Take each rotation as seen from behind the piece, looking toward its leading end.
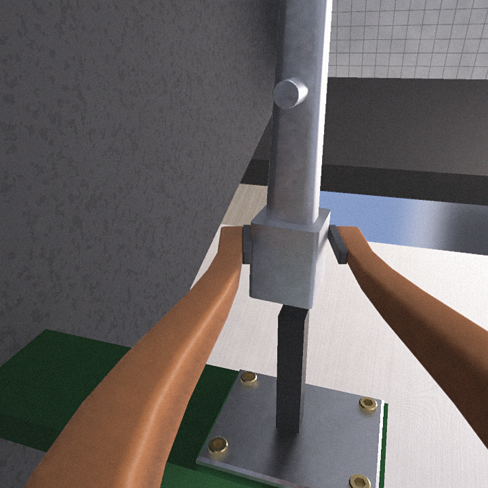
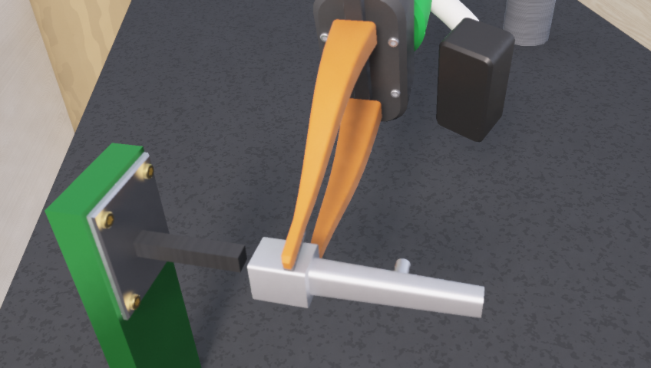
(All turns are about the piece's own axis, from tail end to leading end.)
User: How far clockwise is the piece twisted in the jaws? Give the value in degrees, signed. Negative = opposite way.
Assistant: +19.2
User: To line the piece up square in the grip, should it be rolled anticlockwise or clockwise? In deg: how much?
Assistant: Anticlockwise, 19.2°
